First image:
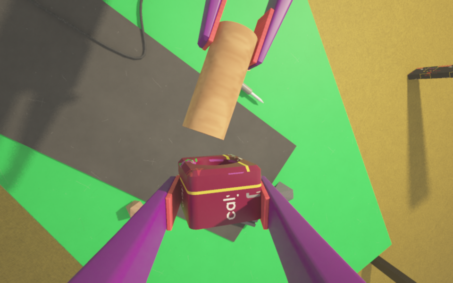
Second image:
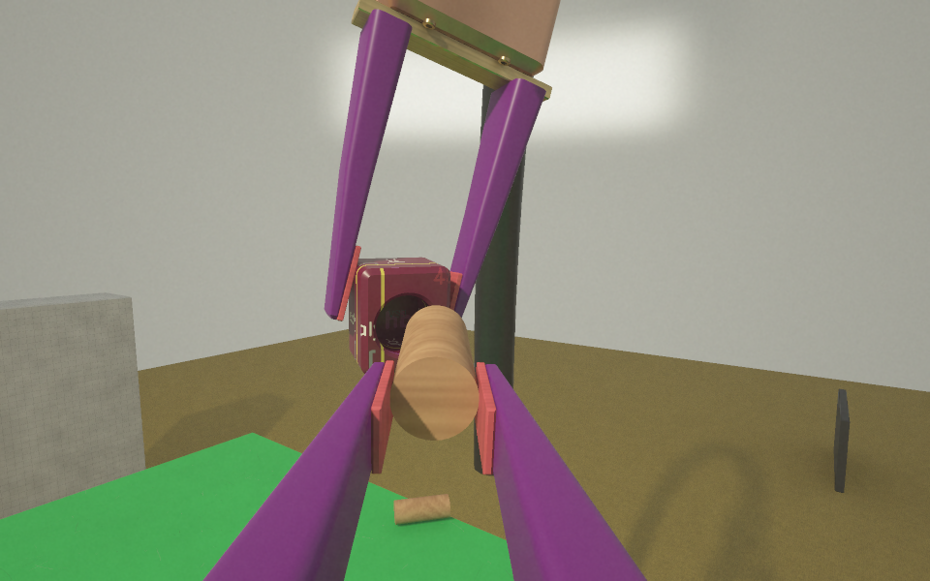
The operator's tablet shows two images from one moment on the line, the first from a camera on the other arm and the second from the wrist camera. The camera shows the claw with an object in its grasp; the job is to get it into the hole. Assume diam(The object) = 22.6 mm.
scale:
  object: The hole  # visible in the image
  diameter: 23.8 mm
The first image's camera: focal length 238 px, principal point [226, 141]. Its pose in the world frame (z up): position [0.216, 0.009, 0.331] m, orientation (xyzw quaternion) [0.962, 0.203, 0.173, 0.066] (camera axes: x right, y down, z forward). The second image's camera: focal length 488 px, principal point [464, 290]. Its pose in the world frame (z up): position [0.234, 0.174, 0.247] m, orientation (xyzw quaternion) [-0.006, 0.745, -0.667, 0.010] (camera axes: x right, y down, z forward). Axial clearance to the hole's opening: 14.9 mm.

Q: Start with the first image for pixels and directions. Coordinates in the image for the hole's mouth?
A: [215, 160]
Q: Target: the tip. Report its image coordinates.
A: [203, 133]
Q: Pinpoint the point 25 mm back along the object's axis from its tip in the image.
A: [218, 87]
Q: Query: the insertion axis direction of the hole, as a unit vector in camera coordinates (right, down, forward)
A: [0.02, 0.99, 0.10]
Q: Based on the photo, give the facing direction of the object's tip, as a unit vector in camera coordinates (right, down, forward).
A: [-0.32, 0.95, -0.01]
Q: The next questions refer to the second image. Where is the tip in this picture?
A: [436, 335]
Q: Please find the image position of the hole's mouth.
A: [407, 326]
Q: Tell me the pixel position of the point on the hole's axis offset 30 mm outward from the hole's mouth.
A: [434, 351]
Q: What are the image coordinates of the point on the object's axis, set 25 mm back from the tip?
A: [435, 359]
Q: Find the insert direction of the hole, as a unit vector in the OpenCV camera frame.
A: [-0.40, -0.21, 0.89]
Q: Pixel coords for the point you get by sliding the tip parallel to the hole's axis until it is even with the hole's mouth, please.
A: [422, 324]
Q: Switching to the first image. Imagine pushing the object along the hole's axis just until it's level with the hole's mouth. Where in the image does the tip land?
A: [204, 161]
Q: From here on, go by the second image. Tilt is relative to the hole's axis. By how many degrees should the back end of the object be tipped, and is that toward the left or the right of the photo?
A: 20.9°, toward the right.
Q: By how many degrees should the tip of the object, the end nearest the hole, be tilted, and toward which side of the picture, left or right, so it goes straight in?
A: 20.9° to the left
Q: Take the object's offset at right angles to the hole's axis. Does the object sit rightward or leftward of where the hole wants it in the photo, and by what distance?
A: Rightward, 6.3 mm
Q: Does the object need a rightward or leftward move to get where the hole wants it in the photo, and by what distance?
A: Leftward, 6.3 mm
